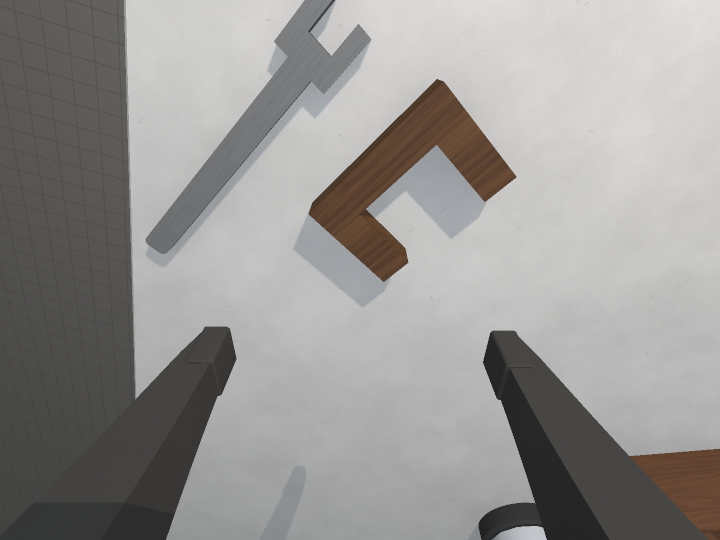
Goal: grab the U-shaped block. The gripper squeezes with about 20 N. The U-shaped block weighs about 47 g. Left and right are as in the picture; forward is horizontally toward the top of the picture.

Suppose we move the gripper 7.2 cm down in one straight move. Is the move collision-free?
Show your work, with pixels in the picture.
Path of the gripper's tip: [359, 345] to [361, 243]
Height above the table: 13.1 cm to 5.9 cm
Nothing is in the way.
Answer: Yes

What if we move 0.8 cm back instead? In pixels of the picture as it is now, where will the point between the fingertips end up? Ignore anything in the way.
[359, 362]

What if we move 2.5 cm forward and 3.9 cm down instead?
[360, 224]

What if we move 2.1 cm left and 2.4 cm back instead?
[300, 395]

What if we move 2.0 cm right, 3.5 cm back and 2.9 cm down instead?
[406, 361]
